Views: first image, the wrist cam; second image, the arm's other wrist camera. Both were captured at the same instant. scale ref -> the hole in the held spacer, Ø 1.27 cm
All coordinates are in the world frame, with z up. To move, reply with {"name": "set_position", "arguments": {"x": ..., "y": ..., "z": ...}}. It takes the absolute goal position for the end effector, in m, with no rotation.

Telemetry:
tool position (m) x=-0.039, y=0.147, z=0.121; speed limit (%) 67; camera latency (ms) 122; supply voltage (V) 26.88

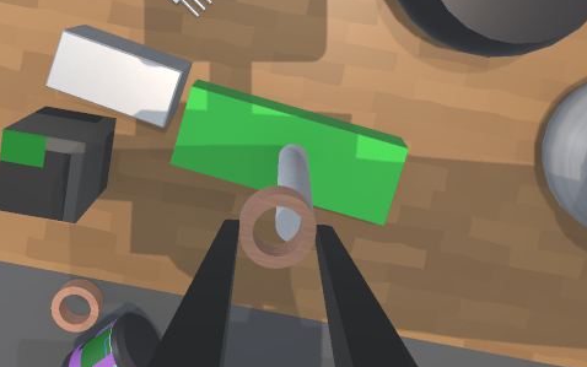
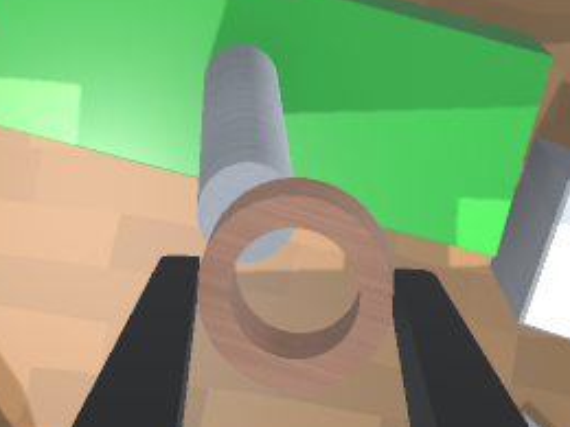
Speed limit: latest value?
67%
